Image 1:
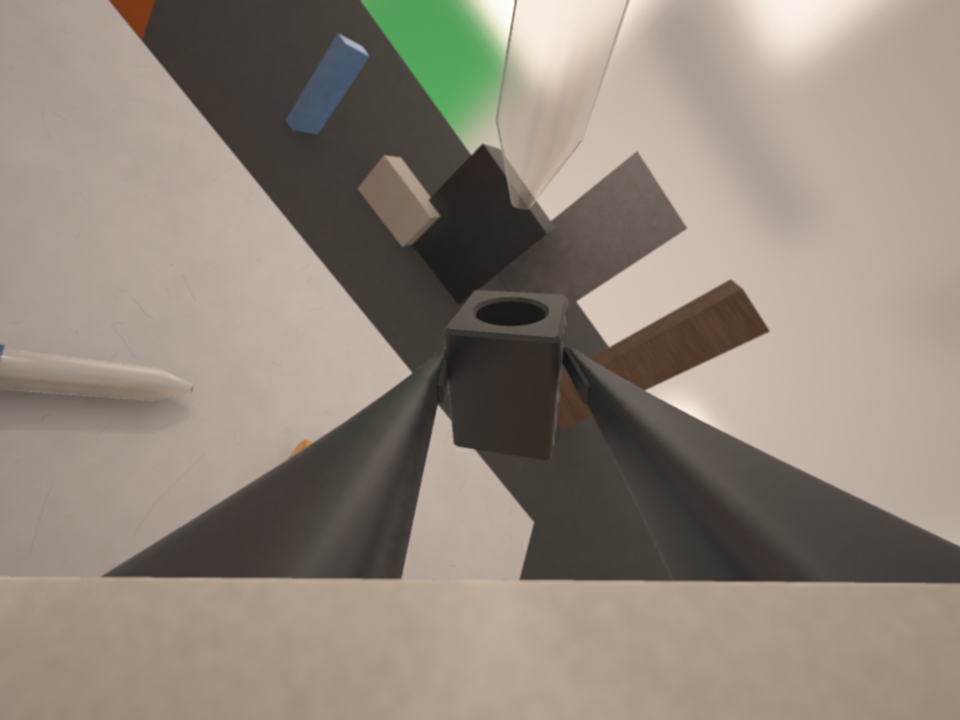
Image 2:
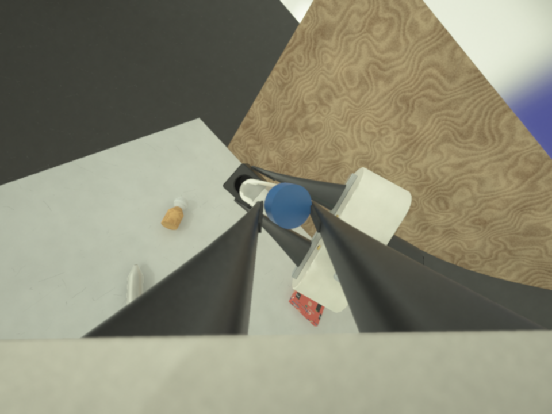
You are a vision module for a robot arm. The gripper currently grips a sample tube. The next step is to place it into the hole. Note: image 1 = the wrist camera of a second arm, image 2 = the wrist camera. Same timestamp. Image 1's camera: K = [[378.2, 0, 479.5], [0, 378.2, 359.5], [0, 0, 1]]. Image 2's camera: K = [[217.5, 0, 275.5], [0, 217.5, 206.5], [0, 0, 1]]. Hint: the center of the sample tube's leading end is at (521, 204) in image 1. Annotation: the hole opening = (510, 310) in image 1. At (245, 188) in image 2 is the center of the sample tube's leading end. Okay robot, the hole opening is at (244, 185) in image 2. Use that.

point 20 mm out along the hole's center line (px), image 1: (511, 239)
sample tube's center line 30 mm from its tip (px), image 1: (558, 50)
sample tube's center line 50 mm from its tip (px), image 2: (266, 197)
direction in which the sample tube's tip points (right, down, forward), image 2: [-0.40, -0.18, 0.90]
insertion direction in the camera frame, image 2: [-0.02, -0.20, 0.98]
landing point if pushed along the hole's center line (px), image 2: (249, 185)
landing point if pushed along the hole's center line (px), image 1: (519, 315)
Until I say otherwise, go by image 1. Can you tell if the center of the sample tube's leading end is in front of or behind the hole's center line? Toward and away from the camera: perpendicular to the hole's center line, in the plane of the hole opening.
in front
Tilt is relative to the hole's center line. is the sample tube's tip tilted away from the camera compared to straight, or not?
yes
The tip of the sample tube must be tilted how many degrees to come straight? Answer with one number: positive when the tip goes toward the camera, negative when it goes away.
+19°
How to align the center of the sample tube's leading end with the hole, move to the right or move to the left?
left
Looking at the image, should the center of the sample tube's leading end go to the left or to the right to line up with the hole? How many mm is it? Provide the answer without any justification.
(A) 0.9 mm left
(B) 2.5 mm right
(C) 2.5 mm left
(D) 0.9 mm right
C
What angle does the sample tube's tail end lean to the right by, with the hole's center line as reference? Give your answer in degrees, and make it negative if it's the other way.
+12
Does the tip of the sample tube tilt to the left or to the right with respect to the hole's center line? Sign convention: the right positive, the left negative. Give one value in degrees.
-12
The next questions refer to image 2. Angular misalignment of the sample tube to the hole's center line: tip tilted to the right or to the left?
left
